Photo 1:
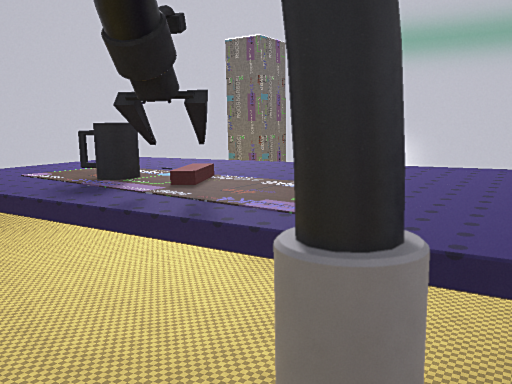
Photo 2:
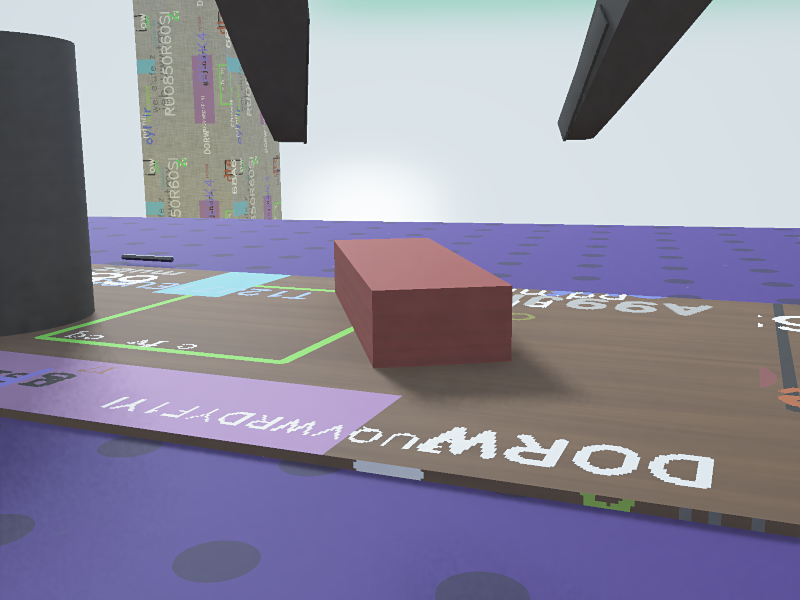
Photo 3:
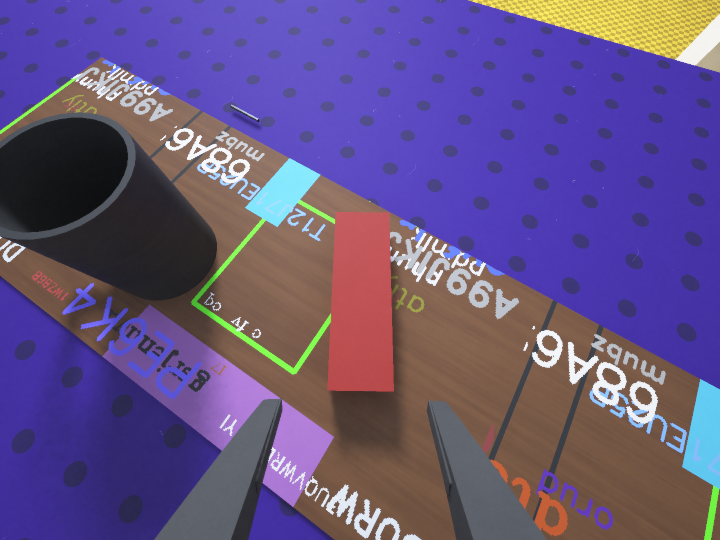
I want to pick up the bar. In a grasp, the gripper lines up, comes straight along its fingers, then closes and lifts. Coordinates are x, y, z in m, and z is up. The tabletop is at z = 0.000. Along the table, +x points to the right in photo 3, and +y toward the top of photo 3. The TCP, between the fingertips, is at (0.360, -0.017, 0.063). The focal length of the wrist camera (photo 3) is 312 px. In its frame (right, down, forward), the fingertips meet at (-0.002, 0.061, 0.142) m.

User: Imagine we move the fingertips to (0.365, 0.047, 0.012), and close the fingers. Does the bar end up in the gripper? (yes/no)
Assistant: yes

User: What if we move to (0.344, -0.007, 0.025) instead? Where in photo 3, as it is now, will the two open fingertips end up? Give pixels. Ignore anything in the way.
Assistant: (269, 381) and (383, 383)

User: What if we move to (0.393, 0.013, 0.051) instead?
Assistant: (355, 339) and (480, 341)

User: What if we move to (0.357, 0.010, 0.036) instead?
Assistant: (291, 350) and (408, 351)

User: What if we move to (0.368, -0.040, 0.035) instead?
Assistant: (305, 450) and (434, 452)

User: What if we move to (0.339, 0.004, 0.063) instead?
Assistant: (241, 356) and (379, 357)

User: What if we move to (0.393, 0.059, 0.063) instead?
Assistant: (355, 250) and (476, 252)

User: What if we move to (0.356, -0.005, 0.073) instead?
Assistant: (269, 374) and (419, 375)
